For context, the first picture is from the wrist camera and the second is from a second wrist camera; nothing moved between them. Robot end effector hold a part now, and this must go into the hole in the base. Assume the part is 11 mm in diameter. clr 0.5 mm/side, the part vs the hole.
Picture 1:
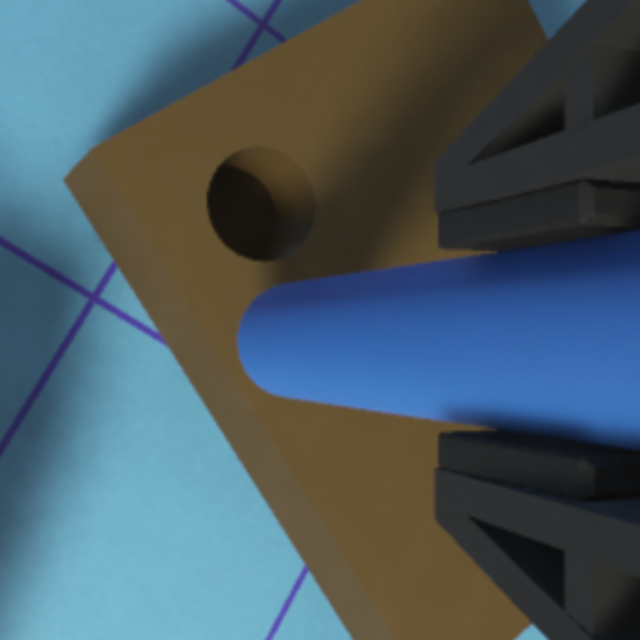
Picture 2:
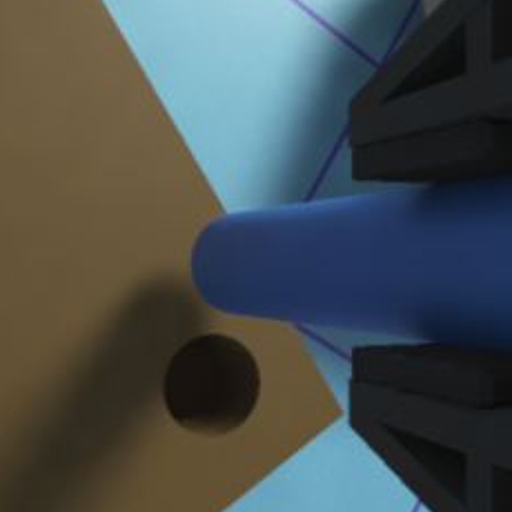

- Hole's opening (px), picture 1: x=262, y=204
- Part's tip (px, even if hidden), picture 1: x=286, y=340
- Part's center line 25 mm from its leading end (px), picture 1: x=402, y=340
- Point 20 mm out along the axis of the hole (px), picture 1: x=338, y=174
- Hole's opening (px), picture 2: x=212, y=385
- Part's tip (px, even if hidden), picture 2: x=233, y=263
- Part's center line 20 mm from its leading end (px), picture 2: x=316, y=263
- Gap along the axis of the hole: 0.69 cm
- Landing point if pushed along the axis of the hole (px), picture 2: x=211, y=263
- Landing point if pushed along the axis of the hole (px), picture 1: x=263, y=340
